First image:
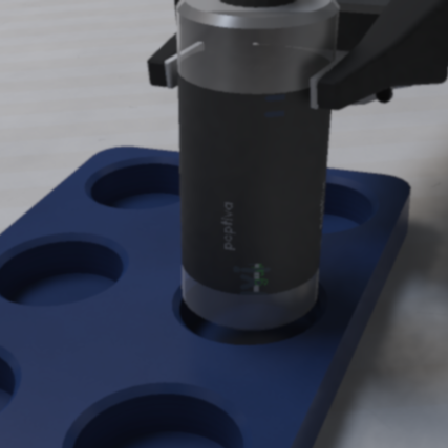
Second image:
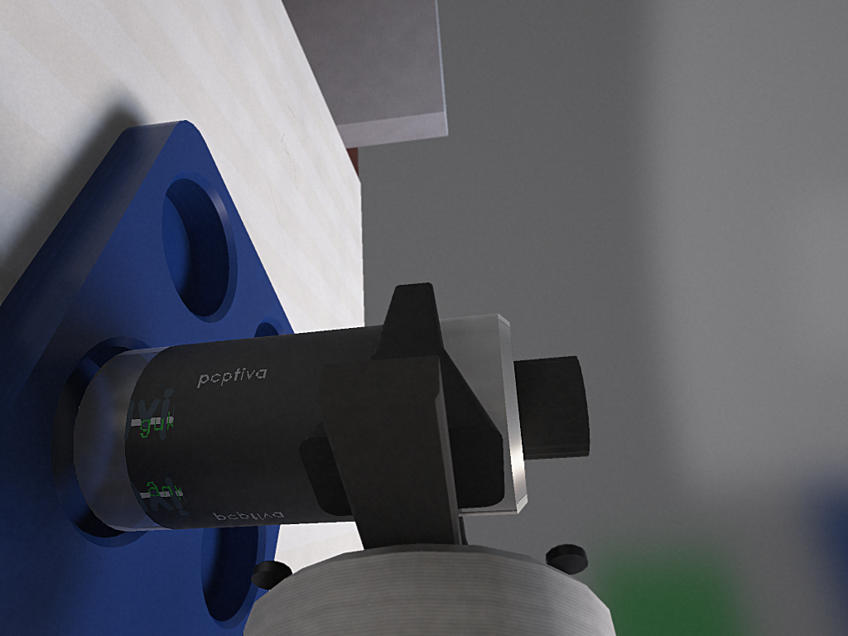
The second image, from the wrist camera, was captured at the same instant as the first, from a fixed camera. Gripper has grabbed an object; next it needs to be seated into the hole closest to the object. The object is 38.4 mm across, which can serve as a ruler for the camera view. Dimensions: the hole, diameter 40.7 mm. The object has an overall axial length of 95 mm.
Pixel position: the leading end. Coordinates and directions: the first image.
(249, 296)
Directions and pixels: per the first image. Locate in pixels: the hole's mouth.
(249, 299)
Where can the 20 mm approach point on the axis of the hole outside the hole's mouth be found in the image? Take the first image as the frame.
(247, 239)
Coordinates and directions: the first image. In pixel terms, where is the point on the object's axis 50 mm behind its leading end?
(253, 131)
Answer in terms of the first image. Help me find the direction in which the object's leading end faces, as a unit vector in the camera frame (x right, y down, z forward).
[0.02, 0.84, 0.54]
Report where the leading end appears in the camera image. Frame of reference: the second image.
(133, 437)
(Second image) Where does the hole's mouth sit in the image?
(128, 437)
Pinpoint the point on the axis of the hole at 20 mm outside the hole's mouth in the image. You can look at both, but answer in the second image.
(215, 431)
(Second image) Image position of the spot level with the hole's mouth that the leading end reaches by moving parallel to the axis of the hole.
(128, 438)
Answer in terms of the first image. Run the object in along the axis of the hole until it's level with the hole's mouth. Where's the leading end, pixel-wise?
(249, 299)
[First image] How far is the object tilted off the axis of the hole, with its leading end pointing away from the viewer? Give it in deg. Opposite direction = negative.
-1
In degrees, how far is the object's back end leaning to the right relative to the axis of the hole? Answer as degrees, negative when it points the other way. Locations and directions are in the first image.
3
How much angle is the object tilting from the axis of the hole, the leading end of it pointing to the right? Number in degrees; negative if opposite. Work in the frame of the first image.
-3
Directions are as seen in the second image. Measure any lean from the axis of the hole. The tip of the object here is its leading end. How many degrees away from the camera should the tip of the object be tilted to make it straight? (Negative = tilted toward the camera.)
-3°
